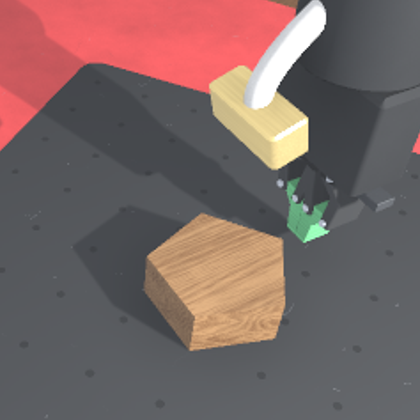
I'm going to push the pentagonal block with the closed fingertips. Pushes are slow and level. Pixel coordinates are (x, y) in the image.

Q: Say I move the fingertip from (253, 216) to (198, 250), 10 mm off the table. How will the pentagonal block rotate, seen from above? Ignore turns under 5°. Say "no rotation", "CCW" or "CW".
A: CCW
